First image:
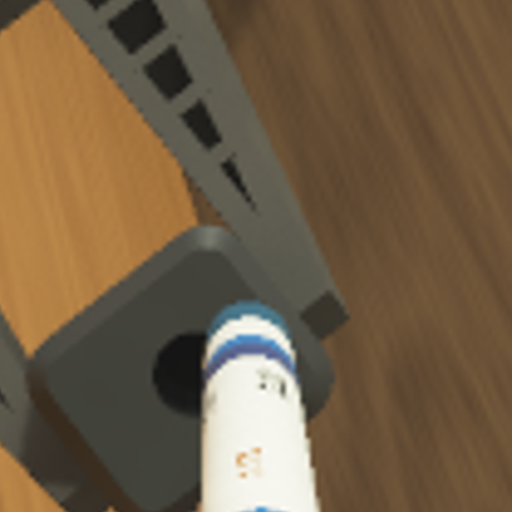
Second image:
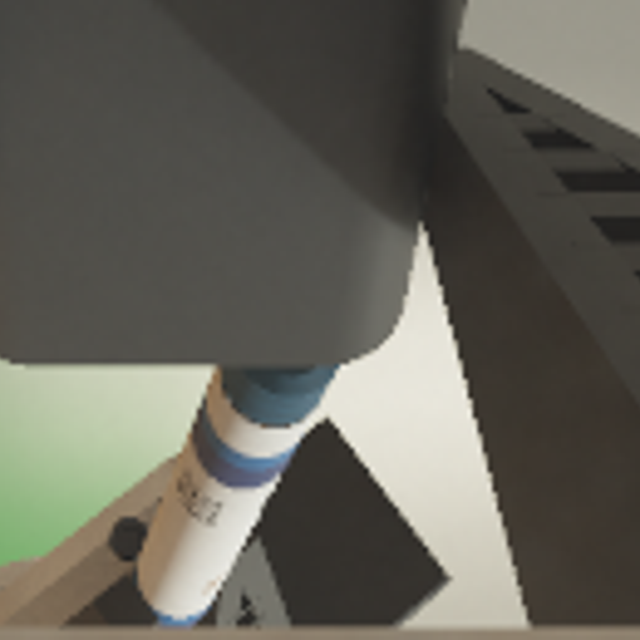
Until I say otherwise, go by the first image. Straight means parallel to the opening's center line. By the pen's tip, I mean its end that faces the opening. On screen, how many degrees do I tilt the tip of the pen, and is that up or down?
7°, down
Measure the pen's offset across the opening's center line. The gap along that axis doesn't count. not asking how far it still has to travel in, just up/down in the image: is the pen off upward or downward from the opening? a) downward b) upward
b
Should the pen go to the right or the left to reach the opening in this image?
The left
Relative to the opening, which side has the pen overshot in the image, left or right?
Right
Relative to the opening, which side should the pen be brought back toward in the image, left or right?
Left
